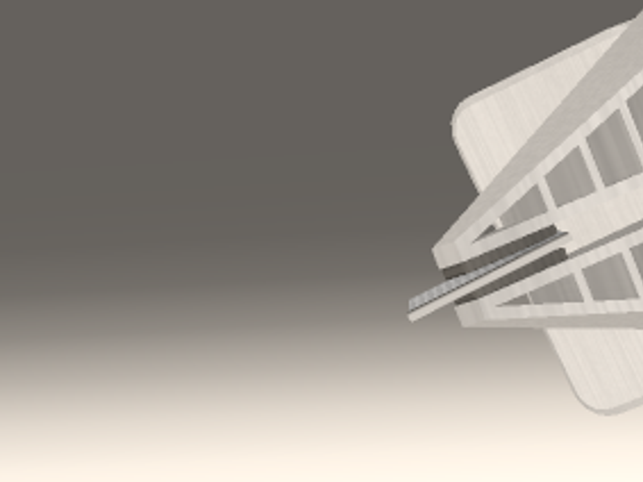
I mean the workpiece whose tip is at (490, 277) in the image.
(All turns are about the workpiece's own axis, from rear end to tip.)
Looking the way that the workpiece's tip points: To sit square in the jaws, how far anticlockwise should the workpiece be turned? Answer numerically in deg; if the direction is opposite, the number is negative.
6
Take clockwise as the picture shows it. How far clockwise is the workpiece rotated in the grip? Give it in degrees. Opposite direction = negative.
-6
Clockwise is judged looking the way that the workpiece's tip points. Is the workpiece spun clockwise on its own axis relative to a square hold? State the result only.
Yes
